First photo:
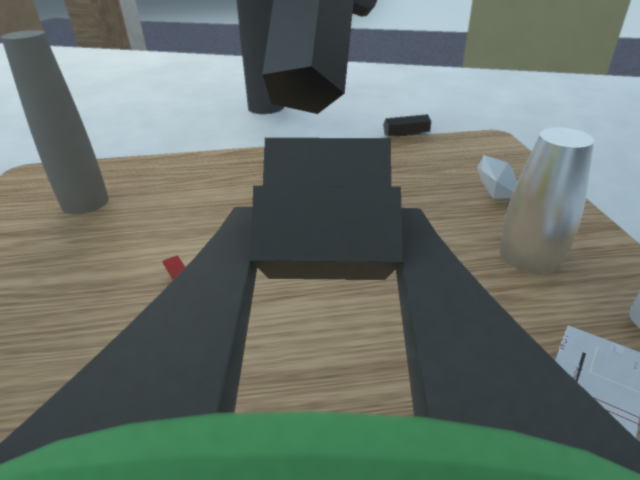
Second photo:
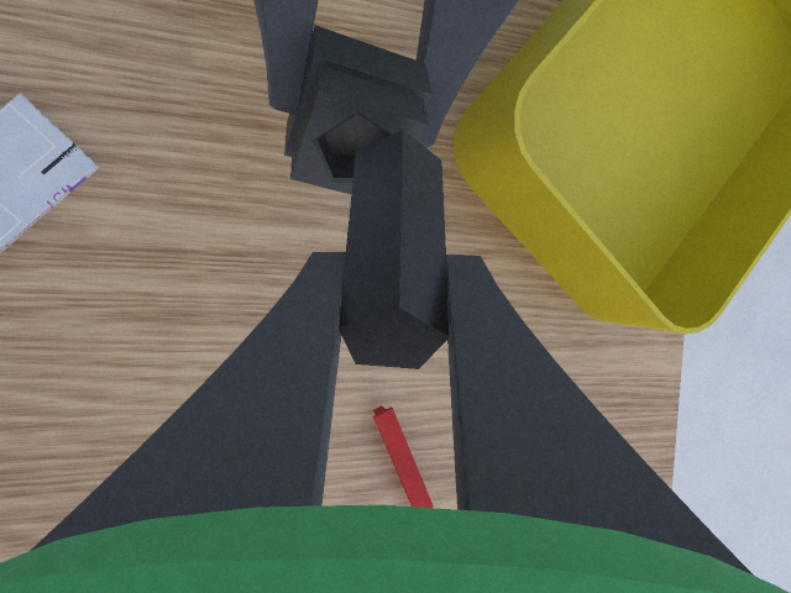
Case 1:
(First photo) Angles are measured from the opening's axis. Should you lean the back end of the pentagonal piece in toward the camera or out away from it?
toward
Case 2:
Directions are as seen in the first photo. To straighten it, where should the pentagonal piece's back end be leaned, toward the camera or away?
It should be leaned toward the camera.
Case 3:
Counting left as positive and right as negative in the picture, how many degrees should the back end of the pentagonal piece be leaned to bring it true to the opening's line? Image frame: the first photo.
5°
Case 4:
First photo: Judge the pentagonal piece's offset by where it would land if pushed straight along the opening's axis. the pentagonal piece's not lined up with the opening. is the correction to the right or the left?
to the right
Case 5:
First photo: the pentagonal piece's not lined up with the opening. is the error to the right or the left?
to the left
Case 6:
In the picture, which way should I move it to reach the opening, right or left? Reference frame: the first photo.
right
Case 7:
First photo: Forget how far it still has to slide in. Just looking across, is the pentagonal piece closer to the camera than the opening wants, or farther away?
closer
